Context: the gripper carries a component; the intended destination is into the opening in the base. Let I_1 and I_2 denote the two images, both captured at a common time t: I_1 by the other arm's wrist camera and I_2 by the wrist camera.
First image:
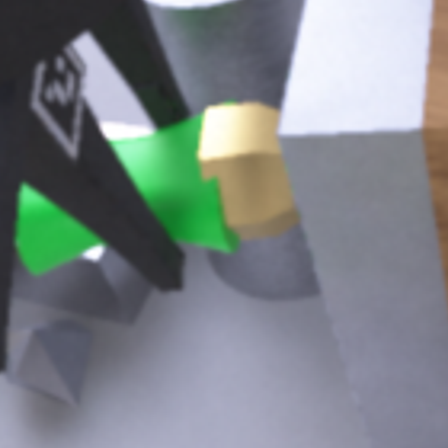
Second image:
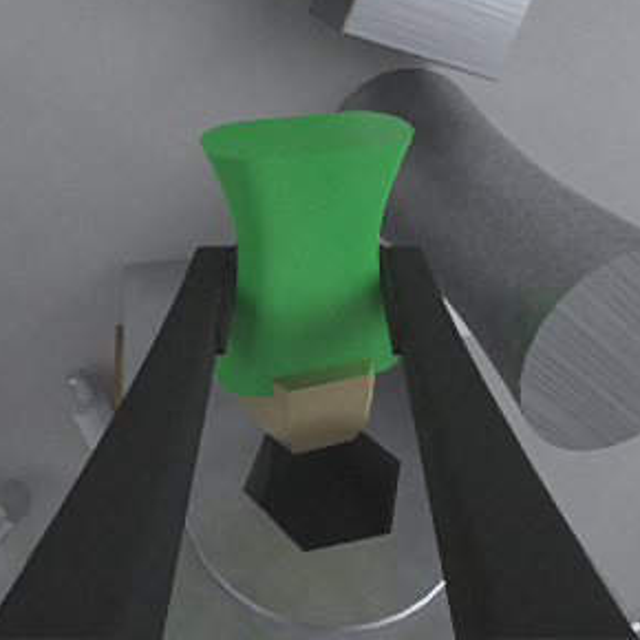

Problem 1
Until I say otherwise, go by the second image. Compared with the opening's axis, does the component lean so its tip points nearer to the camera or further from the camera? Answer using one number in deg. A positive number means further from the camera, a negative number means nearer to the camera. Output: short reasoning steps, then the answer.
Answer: Tip at (308, 407)
50 mm back along its center line: (308, 162)
If it were straight, that would be at (333, 162)
The difference has a component of 1.7 px nearer to the camera
At about 2.31 px/mm, that's 1.7 / 2.31 = 0.7 mm
Its back end leans asin(0.7 / 50) = 1° that way, so its tip points further from the camera
Final answer: 1

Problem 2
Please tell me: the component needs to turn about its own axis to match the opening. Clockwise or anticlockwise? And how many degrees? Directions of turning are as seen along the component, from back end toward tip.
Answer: Clockwise, 1 deg

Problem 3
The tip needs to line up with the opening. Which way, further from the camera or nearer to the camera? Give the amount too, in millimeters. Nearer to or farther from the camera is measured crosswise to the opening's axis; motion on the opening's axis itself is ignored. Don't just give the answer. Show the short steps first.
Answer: The second image: tip at (308, 407), opening at (324, 474)
The first image: tip at (296, 167), opening at (331, 132)
Let g be the gap along the axis, d the offset away from the second image's camera, and s the offset to the right in the second image
s ≈ -4.2 mm
In the second image it looks 10.4 mm out along the axis: 0.67 g + 0.74 d + 0.02 s = 10.4
In the first image it looks 7.3 mm out along the axis: 0.98 g - 0.18 d - 0.08 s = 7.3
Solving: g = 8.3 mm, d = 6.6 mm
Final answer: Nearer, 6.6 mm
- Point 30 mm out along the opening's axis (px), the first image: (184, 140)
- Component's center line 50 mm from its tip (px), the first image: (64, 196)
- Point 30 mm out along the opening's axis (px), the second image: (340, 336)
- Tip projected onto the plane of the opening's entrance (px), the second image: (305, 442)
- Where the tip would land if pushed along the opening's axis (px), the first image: (337, 165)

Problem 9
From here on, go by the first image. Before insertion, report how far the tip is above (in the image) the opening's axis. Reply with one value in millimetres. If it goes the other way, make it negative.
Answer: -6.5

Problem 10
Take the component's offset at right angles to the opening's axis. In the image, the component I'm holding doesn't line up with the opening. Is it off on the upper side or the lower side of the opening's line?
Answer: lower
